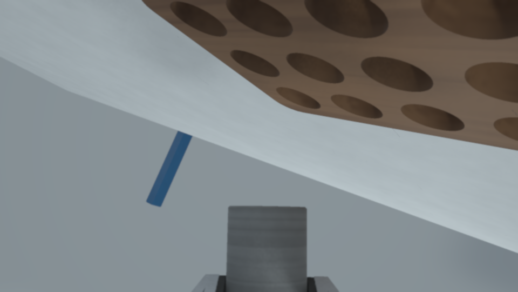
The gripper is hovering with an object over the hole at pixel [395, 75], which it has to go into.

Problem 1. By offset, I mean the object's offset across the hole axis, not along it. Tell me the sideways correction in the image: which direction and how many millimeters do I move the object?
Right, 19.6 mm

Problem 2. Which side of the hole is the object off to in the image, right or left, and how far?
Left, 19.6 mm

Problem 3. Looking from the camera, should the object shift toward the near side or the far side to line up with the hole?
Far side

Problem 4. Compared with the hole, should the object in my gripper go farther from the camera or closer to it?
It should go farther from the camera.

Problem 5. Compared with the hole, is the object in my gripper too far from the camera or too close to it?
It's too close to the camera.

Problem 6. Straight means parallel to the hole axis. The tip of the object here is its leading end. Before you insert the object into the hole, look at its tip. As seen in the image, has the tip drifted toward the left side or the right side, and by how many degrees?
The left side, 22 degrees

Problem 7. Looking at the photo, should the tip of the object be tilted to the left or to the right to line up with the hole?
To the right.
